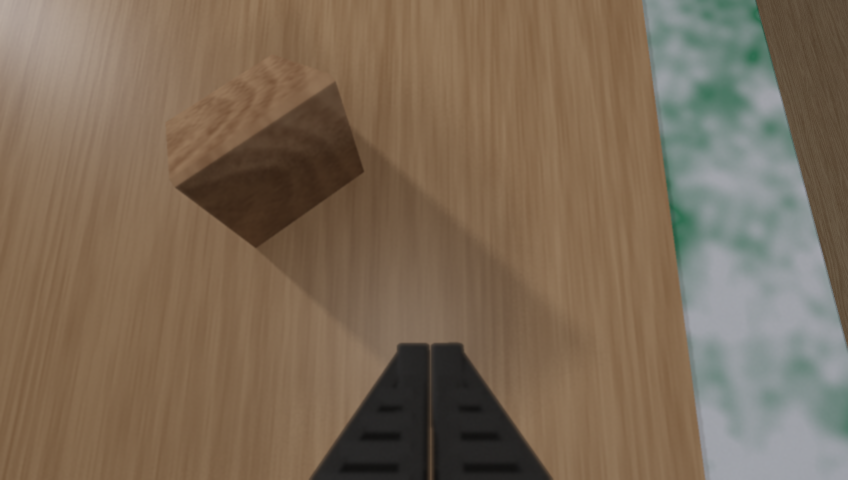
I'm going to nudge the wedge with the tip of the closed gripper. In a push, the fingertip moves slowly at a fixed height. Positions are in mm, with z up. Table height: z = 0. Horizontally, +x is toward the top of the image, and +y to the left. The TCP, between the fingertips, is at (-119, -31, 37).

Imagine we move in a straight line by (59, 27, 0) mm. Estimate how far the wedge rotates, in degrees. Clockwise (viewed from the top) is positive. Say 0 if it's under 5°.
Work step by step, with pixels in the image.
The push goes from (430, 361) to (299, 74).
In the image, it goes mostly up.
The center of mass is at (261, 141). Projected to the push's height, it's at (227, 93).
The push's line passes right of the center of mass.
Pushing up, right of the center of mass, turns it counterclockwise.
Answer: -28

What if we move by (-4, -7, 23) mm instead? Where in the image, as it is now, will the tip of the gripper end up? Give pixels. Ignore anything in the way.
(480, 383)

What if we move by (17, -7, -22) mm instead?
(459, 287)
